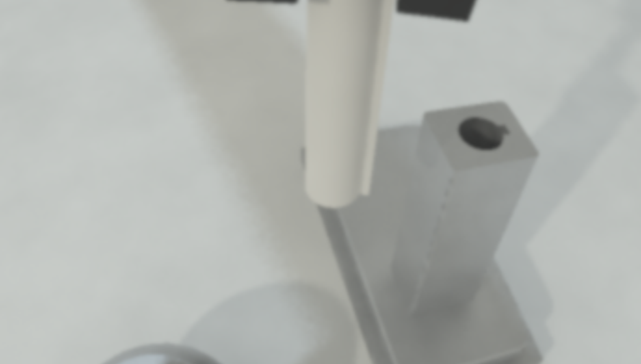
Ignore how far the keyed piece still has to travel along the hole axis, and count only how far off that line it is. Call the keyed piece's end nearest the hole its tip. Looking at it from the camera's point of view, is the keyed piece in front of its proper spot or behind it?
front
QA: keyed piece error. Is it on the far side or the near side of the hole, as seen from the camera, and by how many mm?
Near side, 28 mm
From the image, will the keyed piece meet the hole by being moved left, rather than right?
No
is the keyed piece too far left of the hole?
yes
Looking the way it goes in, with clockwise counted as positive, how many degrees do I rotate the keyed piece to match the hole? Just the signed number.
-22
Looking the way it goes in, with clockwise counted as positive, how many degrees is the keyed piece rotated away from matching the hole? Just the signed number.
+22
